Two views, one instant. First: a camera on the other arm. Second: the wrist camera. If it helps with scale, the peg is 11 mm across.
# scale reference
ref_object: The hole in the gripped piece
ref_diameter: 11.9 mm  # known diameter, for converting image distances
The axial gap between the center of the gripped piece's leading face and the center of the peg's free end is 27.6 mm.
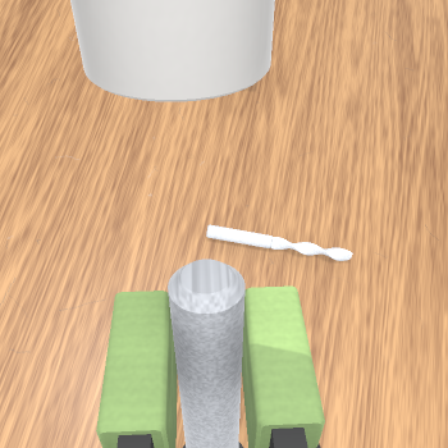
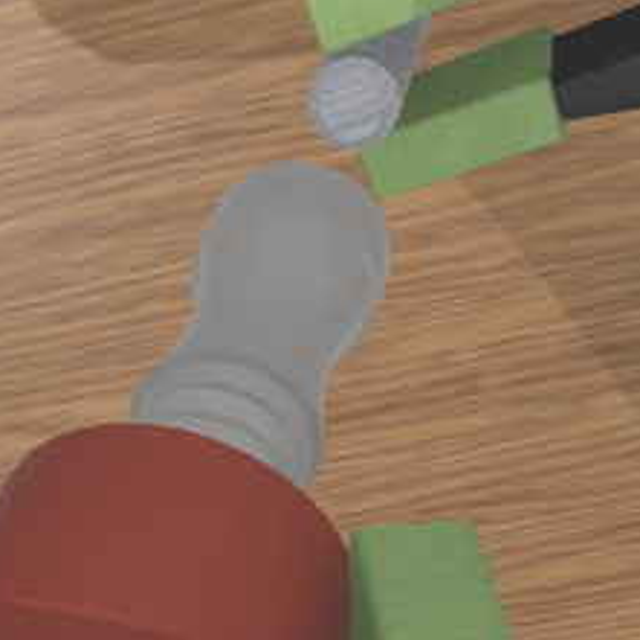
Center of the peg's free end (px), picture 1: [206, 275]
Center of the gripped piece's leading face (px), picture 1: [178, 64]
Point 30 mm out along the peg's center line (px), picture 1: [197, 43]
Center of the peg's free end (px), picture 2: [350, 111]
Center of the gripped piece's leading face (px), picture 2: [299, 247]
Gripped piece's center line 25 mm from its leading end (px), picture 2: [242, 390]
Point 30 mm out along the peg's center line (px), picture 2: [299, 237]
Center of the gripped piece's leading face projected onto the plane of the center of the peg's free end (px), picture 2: [345, 131]
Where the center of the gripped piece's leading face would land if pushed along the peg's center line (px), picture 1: [191, 270]
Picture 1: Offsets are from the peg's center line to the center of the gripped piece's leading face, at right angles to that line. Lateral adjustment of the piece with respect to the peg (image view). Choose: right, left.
Right
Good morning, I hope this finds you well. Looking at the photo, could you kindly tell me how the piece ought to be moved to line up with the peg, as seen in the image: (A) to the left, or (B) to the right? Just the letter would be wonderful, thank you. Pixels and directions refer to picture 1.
B
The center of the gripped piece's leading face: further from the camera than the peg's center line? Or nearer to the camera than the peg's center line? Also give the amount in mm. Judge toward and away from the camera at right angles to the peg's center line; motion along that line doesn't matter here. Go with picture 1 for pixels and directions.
1 mm further
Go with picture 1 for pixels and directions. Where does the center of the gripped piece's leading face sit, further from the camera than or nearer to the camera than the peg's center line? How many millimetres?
1 mm further
